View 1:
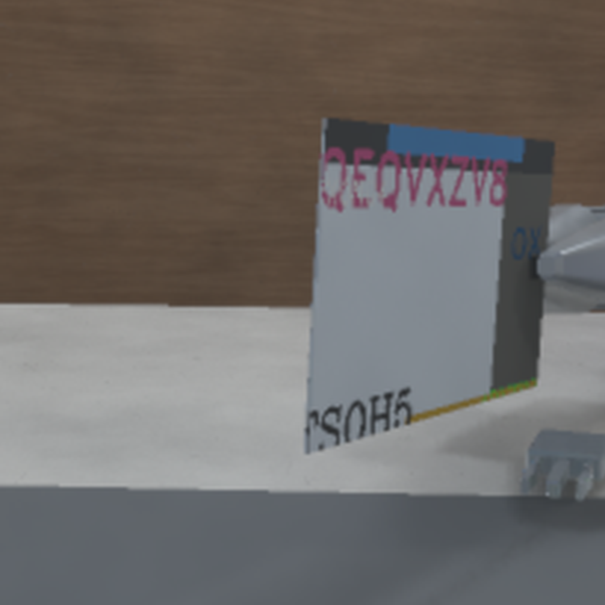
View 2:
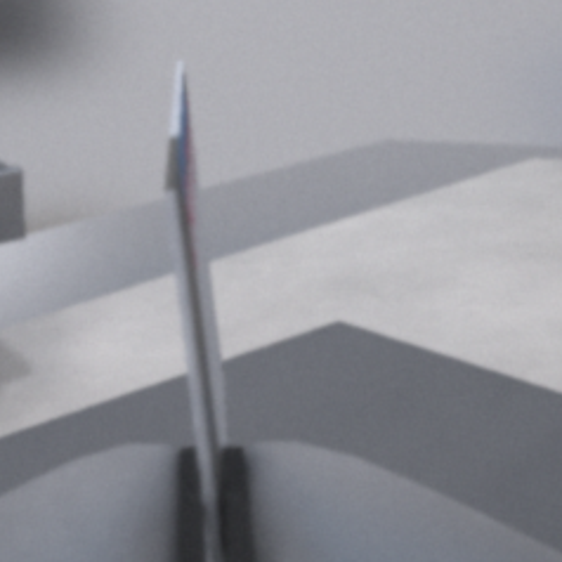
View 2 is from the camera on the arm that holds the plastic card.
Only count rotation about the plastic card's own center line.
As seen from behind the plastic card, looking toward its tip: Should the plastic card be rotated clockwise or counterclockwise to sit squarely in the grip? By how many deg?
Clockwise, 8 degrees
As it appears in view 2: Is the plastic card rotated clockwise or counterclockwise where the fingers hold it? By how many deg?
Counterclockwise, 8 degrees
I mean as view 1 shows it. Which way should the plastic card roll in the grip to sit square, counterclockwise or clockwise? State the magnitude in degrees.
Counterclockwise, 8 degrees
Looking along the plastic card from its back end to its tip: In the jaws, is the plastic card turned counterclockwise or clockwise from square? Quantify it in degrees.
Counterclockwise, 8 degrees
